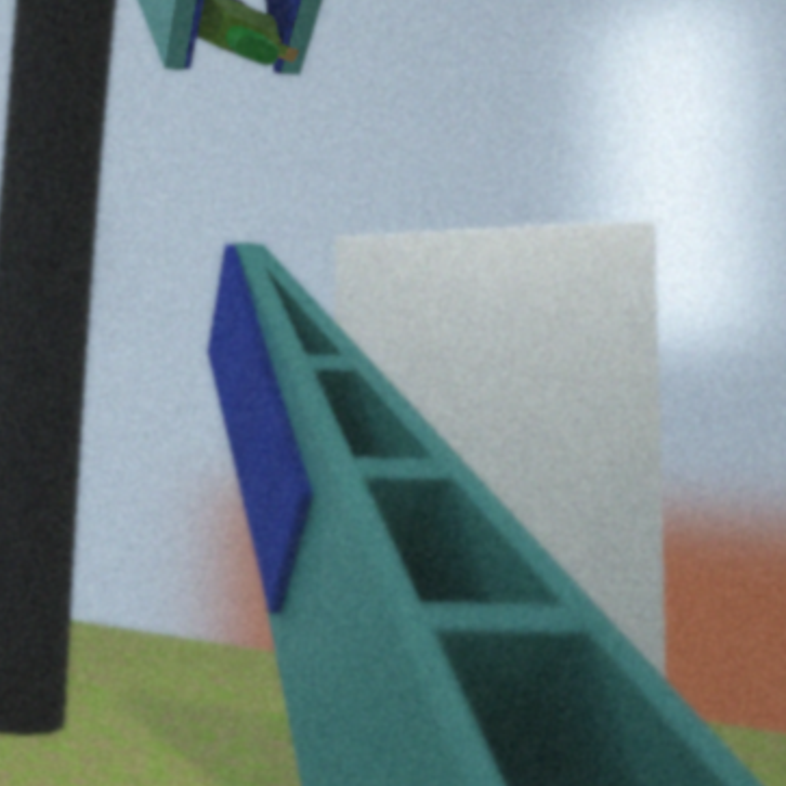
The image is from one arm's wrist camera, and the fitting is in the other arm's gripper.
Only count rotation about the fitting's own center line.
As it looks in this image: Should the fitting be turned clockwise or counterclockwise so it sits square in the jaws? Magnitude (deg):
counterclockwise, 18 degrees

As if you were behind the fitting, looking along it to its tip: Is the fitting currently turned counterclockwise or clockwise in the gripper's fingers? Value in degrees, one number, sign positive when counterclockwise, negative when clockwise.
18
